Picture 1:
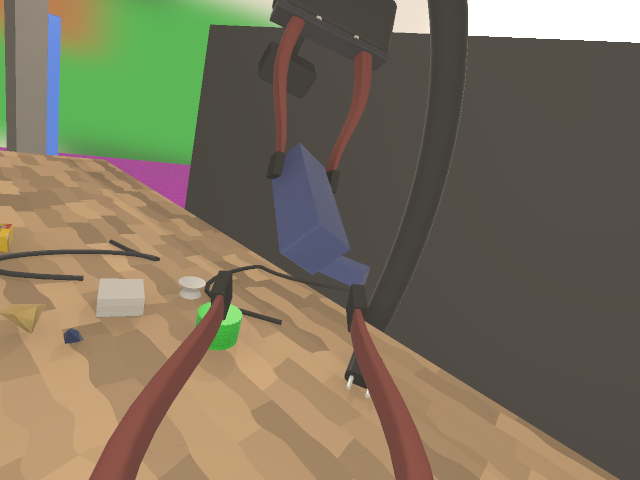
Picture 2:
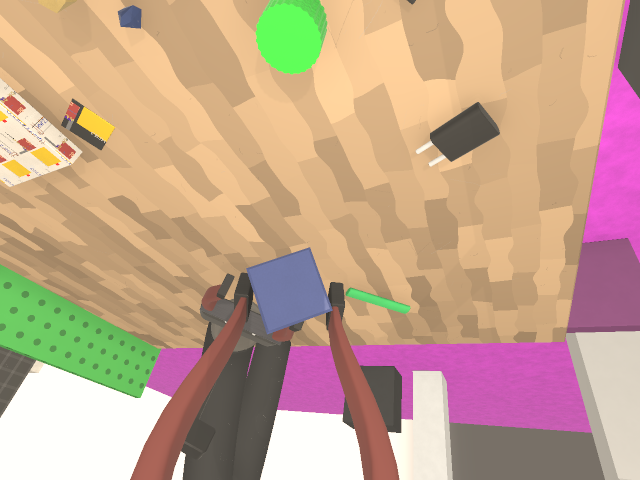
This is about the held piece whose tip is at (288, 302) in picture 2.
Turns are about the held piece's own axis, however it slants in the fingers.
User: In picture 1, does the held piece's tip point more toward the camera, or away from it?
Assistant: Toward
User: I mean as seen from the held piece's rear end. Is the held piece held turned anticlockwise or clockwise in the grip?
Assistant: Anticlockwise
